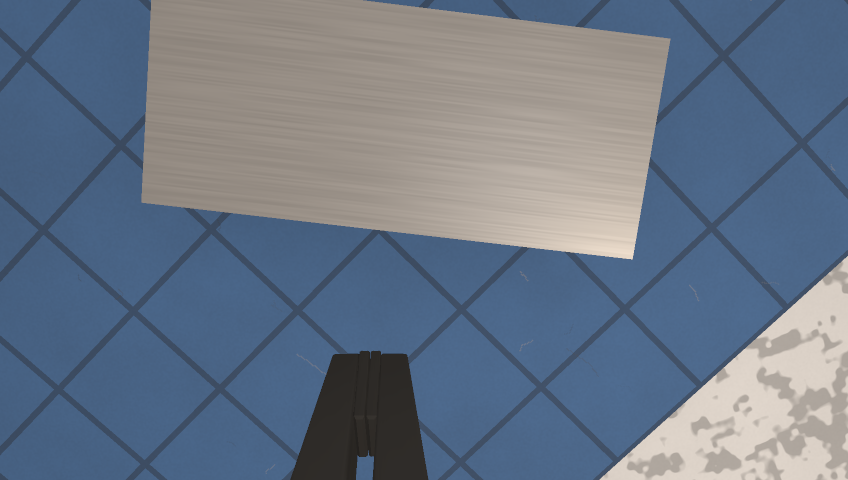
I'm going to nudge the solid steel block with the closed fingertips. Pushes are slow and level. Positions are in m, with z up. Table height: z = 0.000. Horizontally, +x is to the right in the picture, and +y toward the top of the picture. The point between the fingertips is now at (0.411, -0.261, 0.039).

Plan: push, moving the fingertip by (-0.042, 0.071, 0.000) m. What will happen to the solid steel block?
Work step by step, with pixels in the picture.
The push goes from (371, 370) to (144, 11).
In the picture, it goes mostly up.
The center of mass is at (404, 124).
The push's line passes left of the center of mass.
Pushing up, left of the center of mass, turns it clockwise.
Answer: It slides, and turns clockwise by about 35° (seen from above).

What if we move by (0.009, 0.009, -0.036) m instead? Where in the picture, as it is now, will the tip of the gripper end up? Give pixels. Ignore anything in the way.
(416, 285)

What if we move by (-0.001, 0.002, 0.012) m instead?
(359, 380)

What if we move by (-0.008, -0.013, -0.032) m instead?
(350, 373)

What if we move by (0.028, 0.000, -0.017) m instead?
(498, 343)
